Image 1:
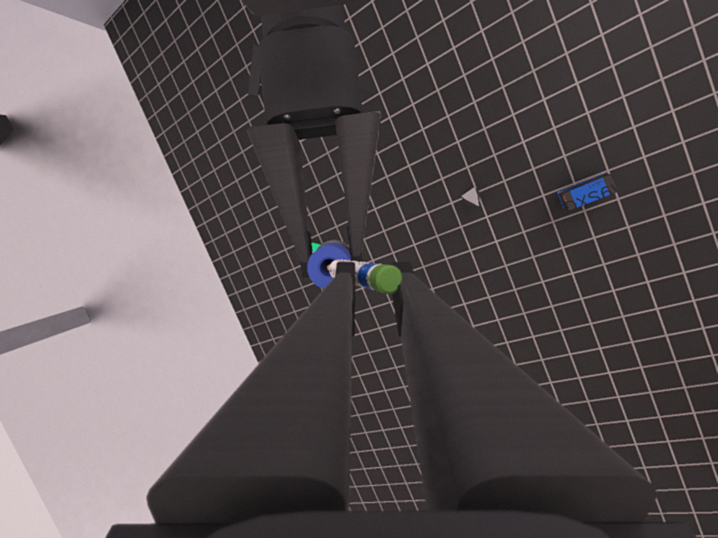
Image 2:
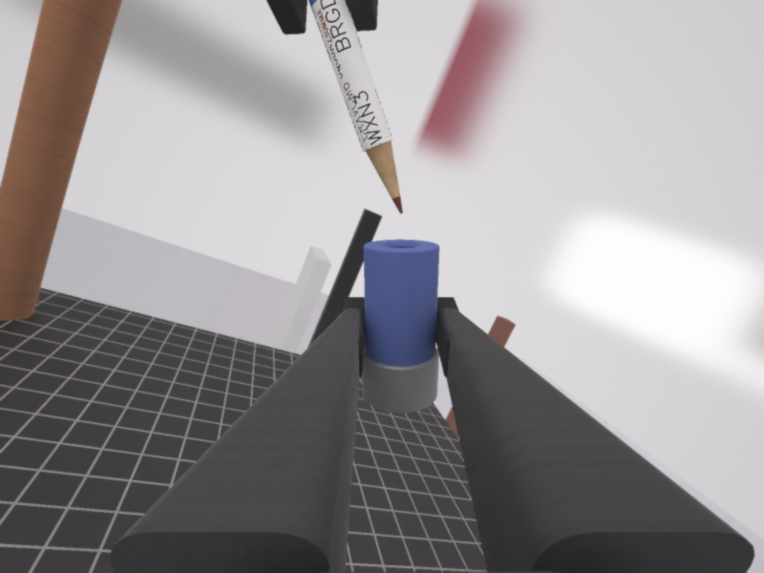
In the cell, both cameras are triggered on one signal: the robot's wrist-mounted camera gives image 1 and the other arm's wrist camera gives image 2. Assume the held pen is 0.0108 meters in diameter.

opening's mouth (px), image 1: (328, 268)
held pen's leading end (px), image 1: (327, 267)
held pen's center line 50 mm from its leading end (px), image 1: (355, 272)
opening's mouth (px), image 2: (401, 244)
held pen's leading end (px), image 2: (401, 213)
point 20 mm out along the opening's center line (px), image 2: (402, 188)
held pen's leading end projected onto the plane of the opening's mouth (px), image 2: (401, 245)
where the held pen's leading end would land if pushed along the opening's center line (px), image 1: (328, 264)

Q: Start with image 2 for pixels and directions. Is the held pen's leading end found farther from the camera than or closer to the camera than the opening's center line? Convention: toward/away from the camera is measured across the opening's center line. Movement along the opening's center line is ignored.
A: closer

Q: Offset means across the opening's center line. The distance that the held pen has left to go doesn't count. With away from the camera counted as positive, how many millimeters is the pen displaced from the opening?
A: -2.0 mm

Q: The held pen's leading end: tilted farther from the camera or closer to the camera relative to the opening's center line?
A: farther

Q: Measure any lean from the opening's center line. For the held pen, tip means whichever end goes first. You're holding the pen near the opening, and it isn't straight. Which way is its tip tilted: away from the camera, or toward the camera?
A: away

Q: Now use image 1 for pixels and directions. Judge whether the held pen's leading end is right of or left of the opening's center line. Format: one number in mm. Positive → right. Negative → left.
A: 0.0
